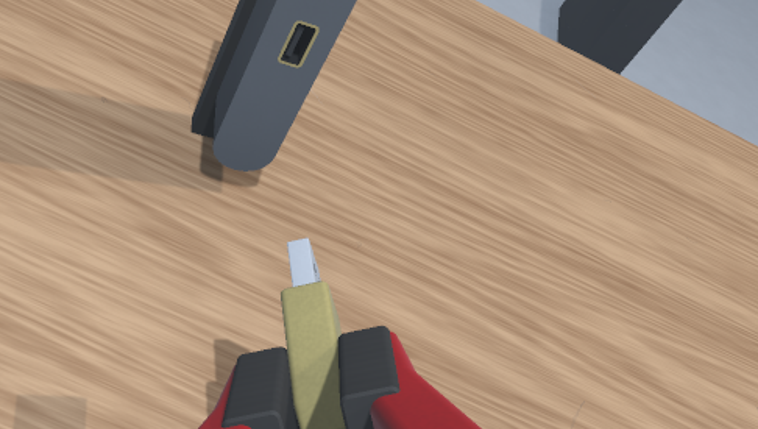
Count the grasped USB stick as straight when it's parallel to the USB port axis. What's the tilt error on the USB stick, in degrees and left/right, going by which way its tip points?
6° left
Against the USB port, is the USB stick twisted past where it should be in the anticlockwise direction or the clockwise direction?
anticlockwise
